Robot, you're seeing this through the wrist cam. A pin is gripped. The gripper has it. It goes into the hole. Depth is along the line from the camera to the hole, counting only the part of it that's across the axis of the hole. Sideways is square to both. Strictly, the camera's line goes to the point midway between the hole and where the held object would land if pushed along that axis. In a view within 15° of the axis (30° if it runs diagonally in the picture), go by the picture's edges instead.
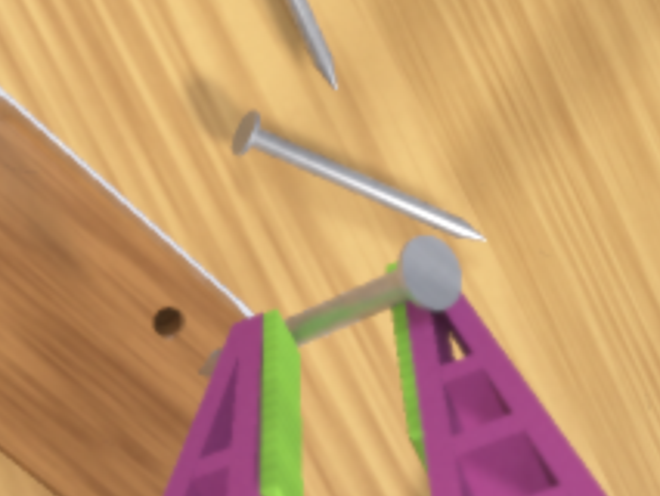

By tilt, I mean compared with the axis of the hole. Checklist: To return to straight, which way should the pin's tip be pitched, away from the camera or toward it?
The tip should be pitched 14° toward the camera.
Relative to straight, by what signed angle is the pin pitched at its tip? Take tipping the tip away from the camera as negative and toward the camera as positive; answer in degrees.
-14°
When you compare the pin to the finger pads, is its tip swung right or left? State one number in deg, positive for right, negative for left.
-48
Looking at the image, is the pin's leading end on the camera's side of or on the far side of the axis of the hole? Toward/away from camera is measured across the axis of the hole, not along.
Far side
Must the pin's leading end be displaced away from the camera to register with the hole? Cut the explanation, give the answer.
No
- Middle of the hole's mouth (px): (167, 322)
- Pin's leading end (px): (199, 372)
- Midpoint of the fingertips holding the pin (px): (341, 308)
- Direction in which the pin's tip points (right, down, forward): [-0.59, 0.41, 0.70]
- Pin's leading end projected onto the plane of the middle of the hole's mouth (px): (185, 348)
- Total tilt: 34 degrees
